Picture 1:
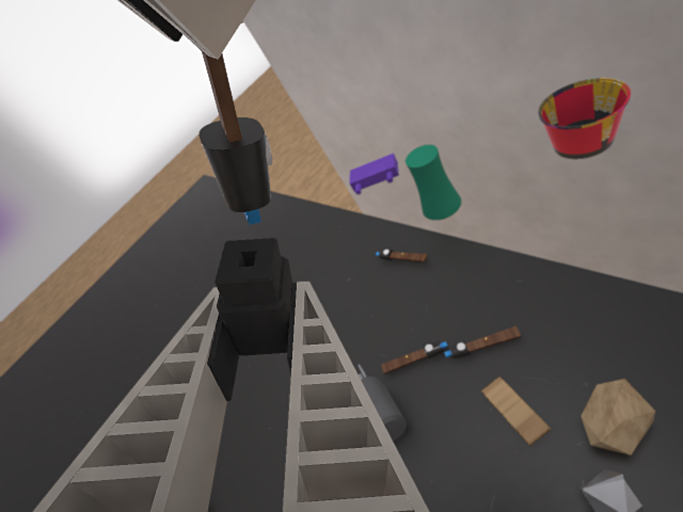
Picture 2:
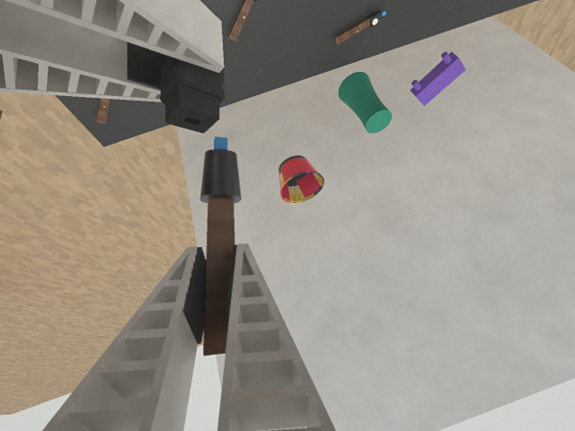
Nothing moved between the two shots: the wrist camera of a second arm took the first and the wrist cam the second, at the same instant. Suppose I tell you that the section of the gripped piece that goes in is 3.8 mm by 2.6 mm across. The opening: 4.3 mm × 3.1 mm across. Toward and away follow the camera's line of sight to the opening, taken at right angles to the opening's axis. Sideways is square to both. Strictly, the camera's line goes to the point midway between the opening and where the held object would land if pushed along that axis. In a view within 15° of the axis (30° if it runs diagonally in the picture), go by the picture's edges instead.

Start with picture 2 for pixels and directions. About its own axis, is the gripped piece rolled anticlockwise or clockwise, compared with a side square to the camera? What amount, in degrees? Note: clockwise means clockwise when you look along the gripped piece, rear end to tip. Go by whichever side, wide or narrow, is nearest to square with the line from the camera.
Unclear from this view: somewhere between 27 deg clockwise and 9 deg anticlockwise. I'd look again from closer, or from another side.
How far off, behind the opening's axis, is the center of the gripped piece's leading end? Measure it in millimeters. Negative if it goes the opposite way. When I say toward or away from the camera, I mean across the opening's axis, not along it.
4.5
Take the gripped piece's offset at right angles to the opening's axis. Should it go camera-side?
Yes.
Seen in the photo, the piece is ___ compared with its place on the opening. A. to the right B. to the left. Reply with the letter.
A
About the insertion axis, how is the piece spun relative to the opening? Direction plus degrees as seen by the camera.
CCW 20°
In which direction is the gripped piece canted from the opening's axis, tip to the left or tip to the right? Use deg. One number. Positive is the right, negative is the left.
1
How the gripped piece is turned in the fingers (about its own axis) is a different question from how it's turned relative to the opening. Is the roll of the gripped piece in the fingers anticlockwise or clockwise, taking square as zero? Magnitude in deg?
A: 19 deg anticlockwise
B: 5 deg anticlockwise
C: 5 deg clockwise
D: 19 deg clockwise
D
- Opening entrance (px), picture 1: (247, 258)
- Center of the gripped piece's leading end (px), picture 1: (253, 218)
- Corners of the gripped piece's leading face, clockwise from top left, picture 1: (245, 215), (257, 212), (261, 222), (249, 225)
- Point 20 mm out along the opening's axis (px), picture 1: (220, 169)
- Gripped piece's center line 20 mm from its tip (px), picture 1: (230, 128)
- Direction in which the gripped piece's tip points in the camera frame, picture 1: [0.03, 0.71, 0.70]
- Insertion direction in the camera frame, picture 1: [0.03, 0.72, 0.69]
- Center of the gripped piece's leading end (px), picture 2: (220, 138)
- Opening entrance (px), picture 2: (192, 121)
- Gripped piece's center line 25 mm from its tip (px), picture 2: (220, 218)
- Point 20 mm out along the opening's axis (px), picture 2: (191, 188)
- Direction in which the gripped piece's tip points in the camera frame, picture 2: [-0.04, -0.98, 0.20]
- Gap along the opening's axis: 2.7 mm
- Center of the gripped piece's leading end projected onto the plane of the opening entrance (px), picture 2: (220, 130)
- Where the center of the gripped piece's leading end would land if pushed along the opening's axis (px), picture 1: (255, 228)
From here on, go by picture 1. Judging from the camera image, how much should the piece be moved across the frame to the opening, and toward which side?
3.3 mm toward the left
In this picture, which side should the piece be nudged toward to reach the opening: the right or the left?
It should be nudged toward the left.
